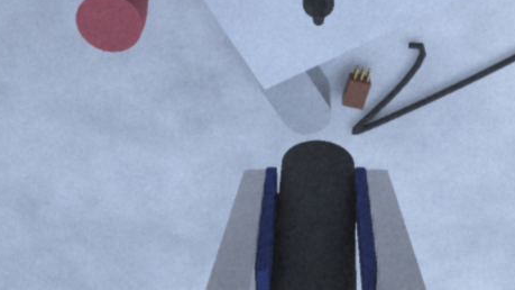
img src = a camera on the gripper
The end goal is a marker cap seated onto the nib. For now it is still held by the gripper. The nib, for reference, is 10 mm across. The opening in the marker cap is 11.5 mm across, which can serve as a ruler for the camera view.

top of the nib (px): (318, 20)
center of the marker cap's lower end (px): (318, 164)
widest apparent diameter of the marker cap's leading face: 73 px
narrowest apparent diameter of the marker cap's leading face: 48 px
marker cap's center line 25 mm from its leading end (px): (313, 275)
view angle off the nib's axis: 27°
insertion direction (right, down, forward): [0.00, -0.45, 0.89]
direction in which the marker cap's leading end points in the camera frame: [0.03, -0.59, 0.80]
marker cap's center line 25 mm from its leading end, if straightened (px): (318, 259)
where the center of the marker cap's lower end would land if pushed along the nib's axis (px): (317, 50)
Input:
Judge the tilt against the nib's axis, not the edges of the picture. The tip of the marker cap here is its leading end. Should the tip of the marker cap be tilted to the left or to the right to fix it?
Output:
The tip should be tilted to the left.
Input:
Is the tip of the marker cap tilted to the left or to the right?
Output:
The tip is tilted to the right.
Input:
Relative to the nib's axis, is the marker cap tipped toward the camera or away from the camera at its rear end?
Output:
away
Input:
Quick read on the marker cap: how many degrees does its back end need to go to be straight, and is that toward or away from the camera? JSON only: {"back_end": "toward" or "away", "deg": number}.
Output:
{"back_end": "toward", "deg": 10}
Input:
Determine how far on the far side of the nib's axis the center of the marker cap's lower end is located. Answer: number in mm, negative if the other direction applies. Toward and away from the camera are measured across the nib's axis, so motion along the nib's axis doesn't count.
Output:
9.2
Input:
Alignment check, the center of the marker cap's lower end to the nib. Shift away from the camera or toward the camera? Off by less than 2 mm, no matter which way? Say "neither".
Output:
toward
